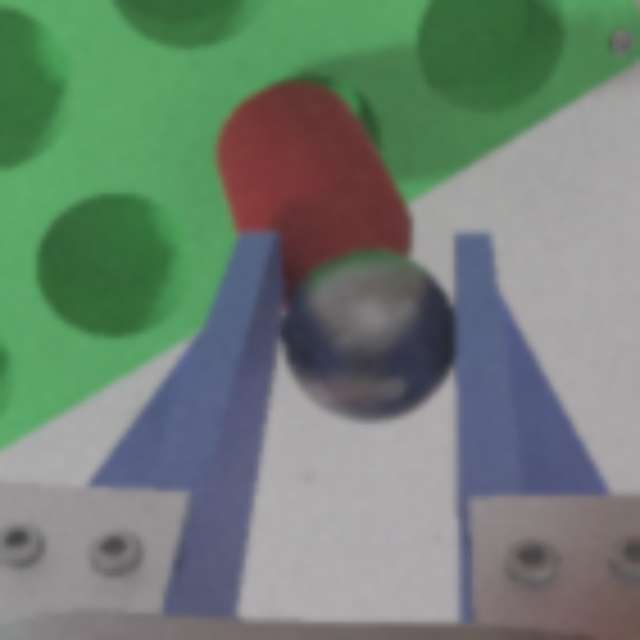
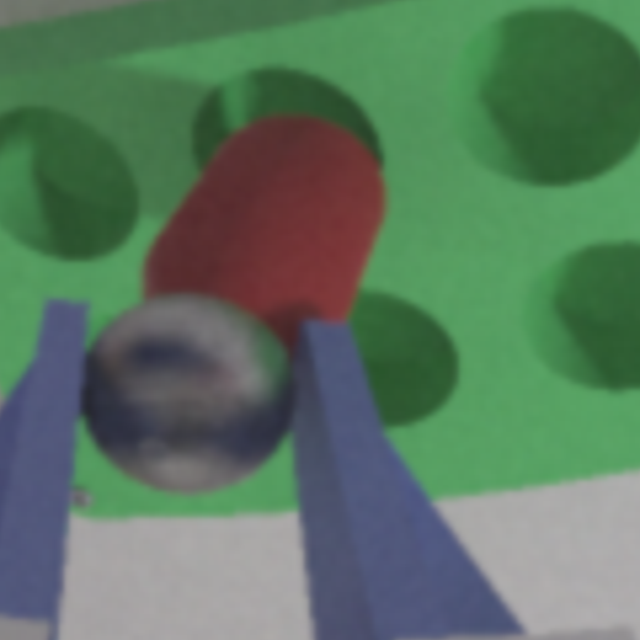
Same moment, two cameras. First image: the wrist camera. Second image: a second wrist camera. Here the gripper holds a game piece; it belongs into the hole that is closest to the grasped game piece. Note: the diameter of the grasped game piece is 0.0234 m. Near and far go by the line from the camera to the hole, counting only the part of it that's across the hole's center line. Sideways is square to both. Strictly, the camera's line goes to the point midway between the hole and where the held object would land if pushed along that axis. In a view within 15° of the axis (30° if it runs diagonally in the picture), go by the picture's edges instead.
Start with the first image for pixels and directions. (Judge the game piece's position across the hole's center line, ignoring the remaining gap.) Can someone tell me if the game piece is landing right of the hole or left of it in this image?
It's landing left of it.
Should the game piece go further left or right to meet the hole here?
right
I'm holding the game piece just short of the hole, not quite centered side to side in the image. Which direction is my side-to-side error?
Leftward.
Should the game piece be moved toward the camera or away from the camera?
away from the camera
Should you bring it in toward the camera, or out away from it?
Out away from it
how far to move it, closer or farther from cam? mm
farther, 3.9 mm
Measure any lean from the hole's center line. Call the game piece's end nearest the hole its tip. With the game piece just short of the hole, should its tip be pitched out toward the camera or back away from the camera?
Back away from the camera
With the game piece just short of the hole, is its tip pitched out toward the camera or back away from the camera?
Out toward the camera
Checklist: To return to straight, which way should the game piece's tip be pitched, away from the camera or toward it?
The tip should be pitched 5° away from the camera.
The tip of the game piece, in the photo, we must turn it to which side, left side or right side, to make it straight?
left
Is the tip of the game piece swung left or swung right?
It's swung right.
